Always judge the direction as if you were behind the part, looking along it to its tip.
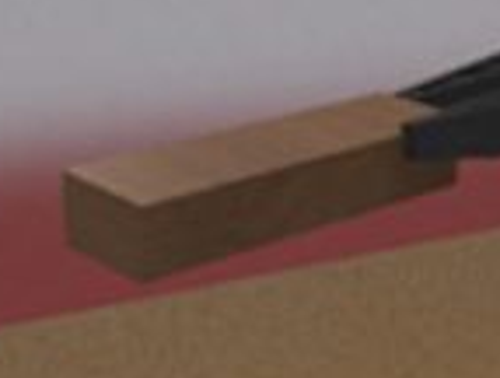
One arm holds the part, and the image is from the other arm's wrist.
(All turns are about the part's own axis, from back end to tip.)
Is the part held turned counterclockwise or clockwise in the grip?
counterclockwise
